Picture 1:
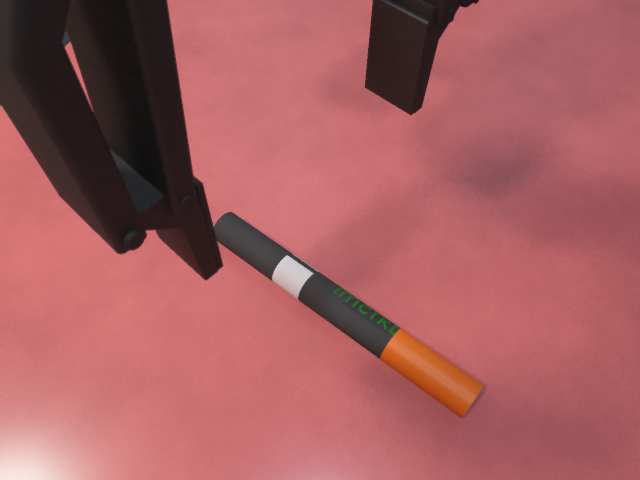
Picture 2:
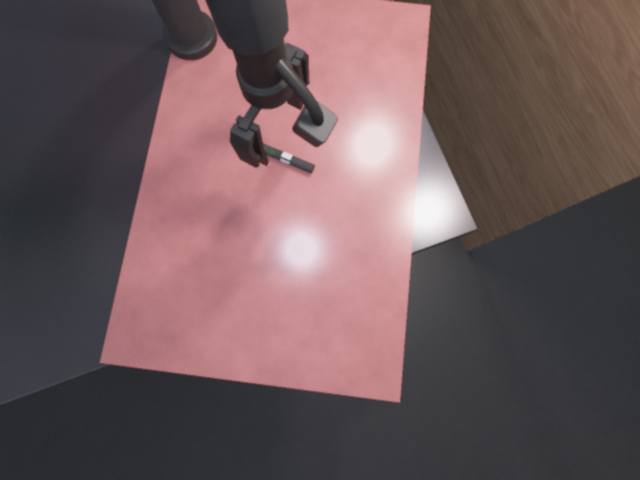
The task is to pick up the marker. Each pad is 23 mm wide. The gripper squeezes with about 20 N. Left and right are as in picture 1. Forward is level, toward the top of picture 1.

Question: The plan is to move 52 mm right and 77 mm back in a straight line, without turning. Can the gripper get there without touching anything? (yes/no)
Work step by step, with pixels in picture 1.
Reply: Path of the gripper's tip: [302, 166] to [496, 387]
Height above the table: 89 mm to 89 mm
Nothing is in the way.
Answer: yes
